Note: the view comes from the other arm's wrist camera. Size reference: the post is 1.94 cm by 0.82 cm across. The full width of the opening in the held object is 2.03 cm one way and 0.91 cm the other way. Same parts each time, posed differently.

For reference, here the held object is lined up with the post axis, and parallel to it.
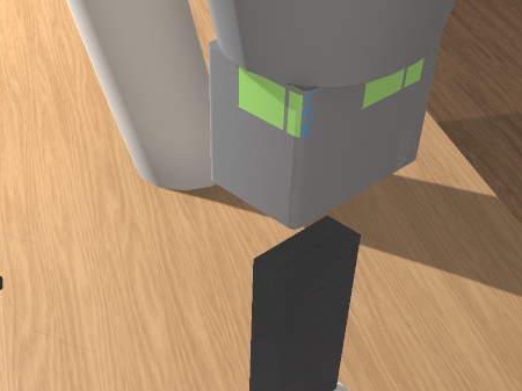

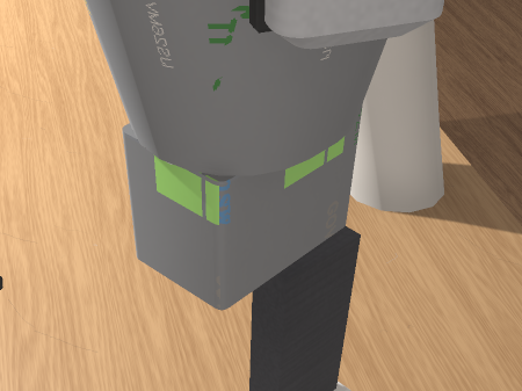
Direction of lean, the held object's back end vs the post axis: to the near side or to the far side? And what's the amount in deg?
0°
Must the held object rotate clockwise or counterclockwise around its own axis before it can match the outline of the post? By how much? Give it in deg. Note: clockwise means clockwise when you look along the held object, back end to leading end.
clockwise, 4°
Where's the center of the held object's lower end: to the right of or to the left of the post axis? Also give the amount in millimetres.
left, 11 mm
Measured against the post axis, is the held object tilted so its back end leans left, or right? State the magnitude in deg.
0°
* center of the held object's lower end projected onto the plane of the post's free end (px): (243, 285)
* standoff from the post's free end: 9 mm

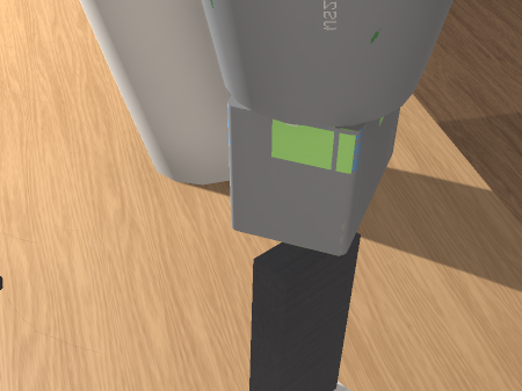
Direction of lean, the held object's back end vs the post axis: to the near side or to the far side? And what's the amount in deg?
near side, 4°
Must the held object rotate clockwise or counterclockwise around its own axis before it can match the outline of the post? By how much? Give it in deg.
clockwise, 25°
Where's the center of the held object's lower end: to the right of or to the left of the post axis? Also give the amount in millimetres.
0 mm
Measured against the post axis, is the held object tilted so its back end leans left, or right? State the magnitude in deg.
left, 1°
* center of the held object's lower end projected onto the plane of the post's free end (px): (309, 246)
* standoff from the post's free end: 12 mm

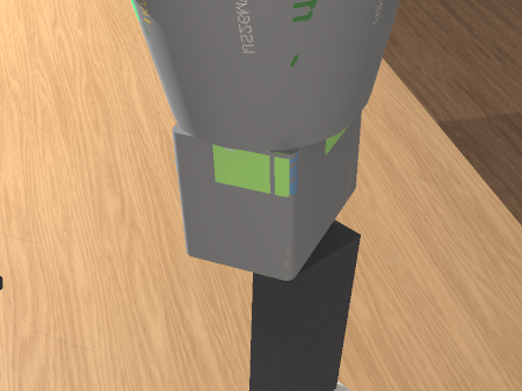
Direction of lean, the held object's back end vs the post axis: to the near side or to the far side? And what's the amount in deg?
far side, 1°
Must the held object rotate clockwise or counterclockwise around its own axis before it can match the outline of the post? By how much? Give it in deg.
clockwise, 21°
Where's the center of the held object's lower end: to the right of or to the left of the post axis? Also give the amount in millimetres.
left, 6 mm
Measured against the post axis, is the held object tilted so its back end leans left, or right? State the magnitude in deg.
left, 3°
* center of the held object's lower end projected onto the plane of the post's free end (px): (273, 251)
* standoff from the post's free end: 7 mm

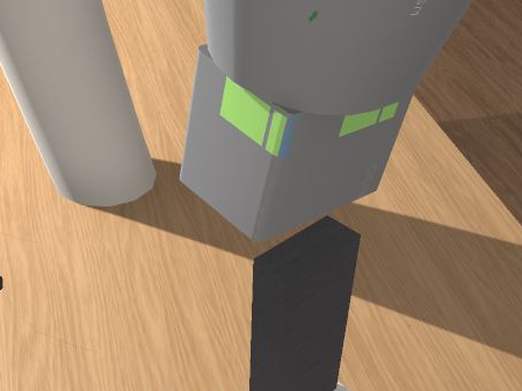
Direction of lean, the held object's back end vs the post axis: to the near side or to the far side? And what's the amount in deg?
0°
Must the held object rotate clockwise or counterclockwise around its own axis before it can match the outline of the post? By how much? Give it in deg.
0°
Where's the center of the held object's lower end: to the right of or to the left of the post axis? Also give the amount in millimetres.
left, 5 mm
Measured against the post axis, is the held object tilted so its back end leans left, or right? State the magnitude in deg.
right, 10°
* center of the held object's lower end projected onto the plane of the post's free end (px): (278, 245)
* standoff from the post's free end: 12 mm

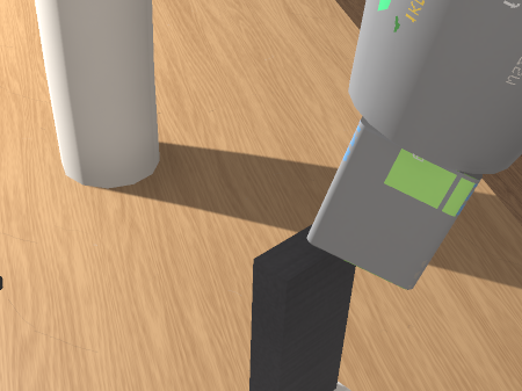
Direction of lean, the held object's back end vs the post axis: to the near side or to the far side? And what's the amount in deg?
far side, 3°
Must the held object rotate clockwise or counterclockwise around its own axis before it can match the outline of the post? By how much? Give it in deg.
clockwise, 27°
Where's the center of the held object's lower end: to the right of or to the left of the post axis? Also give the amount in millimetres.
right, 11 mm
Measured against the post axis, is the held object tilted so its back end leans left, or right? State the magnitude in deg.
right, 16°
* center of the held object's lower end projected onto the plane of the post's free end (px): (371, 245)
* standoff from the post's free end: 5 mm

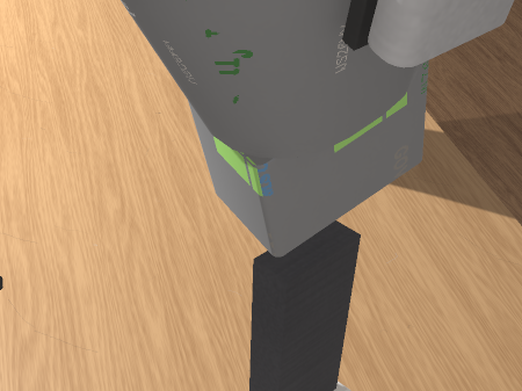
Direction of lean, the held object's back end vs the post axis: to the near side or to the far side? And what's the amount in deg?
near side, 18°
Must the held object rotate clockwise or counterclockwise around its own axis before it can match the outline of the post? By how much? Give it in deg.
counterclockwise, 11°
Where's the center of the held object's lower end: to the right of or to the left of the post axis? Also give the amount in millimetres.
0 mm
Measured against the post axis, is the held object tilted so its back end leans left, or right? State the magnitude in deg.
left, 8°
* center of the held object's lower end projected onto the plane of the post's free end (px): (310, 239)
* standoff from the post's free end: 13 mm

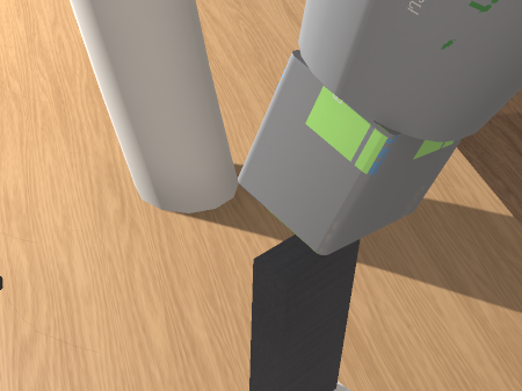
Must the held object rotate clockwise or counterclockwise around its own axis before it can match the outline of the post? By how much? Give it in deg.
clockwise, 4°
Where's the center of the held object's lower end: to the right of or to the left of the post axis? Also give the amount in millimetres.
right, 3 mm
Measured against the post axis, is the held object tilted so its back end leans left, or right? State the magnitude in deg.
right, 20°
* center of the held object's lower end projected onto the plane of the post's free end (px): (324, 252)
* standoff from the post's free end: 11 mm
